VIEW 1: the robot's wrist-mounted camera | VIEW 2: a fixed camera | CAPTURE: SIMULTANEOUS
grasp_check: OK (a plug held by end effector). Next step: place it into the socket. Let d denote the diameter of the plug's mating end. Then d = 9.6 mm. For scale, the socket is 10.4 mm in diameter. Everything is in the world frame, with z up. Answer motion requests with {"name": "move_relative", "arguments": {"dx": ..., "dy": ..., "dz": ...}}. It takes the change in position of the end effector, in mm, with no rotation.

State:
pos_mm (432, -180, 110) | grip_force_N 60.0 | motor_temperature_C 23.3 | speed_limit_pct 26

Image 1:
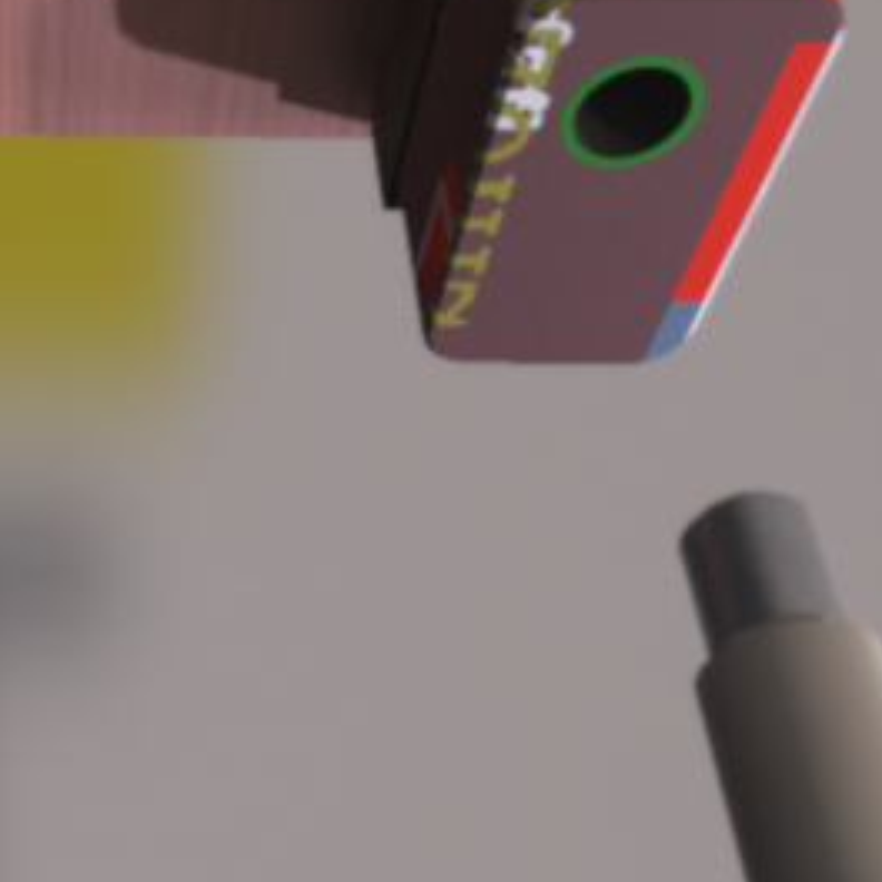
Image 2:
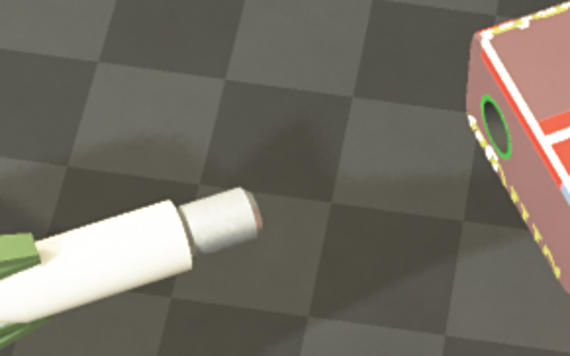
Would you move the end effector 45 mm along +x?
{"name": "move_relative", "arguments": {"dx": 45, "dy": 0, "dz": 0}}
